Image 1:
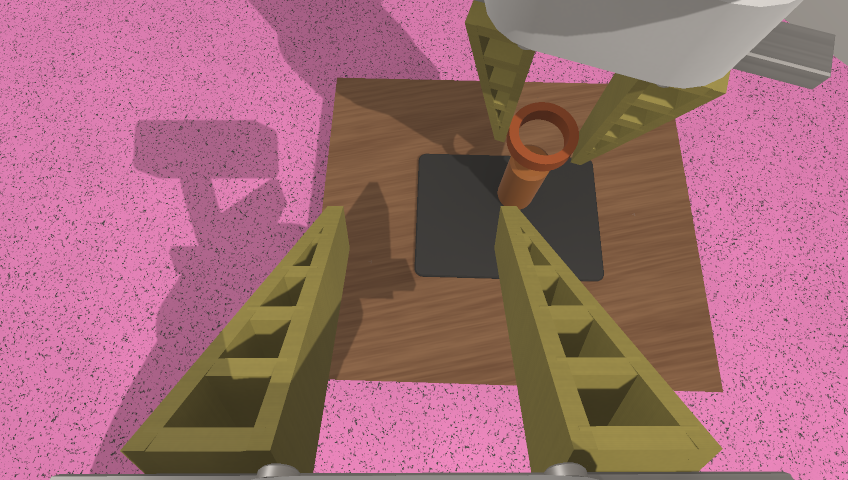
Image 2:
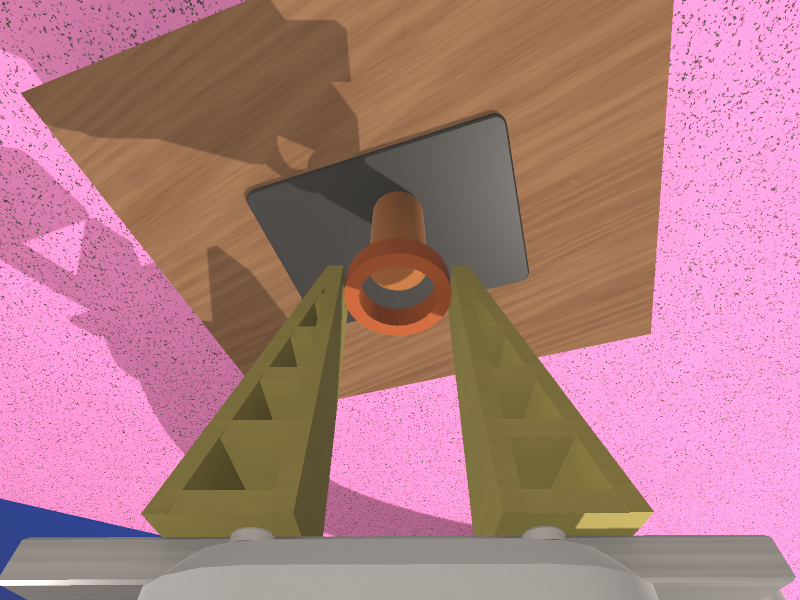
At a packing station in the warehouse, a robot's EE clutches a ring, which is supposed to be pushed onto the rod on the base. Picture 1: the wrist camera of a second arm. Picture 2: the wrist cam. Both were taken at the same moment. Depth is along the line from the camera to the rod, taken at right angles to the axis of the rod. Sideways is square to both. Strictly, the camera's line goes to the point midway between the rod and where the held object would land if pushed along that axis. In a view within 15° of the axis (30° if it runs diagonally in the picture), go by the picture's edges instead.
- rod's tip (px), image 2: (397, 269)
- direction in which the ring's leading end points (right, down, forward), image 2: [0.00, -0.65, 0.76]
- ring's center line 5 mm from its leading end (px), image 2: (397, 292)
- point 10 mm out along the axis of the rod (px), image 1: (536, 149)
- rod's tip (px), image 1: (531, 160)
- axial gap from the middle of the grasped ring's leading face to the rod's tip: 11.2 mm
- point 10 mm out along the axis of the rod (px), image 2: (397, 288)
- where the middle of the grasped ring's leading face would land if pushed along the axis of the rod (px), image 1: (533, 154)
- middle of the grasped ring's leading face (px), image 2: (397, 281)
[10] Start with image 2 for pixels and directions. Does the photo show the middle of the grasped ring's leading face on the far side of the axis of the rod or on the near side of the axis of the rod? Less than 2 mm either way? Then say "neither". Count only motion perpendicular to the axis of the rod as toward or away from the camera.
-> near side
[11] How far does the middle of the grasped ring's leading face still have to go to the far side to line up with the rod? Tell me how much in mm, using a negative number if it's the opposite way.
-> 3.5
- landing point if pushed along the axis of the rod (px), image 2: (398, 259)
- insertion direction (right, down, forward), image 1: [0.00, 0.30, 0.95]
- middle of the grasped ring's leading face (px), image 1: (539, 141)
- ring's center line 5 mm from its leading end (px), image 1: (542, 135)
